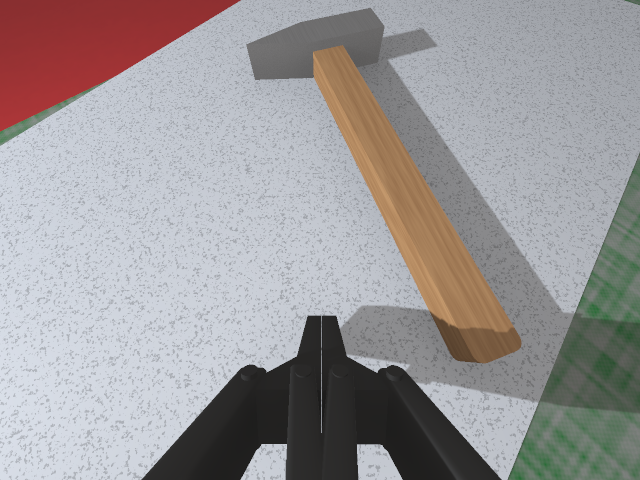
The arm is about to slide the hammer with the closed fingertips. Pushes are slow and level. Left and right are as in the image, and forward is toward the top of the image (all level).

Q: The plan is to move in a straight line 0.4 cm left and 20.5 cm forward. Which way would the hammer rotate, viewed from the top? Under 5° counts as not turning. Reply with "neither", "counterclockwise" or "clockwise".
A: clockwise

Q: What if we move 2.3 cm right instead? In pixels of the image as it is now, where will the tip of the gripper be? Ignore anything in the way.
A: [375, 334]

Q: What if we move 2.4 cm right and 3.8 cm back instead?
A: [387, 445]

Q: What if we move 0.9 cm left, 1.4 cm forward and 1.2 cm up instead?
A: [300, 297]
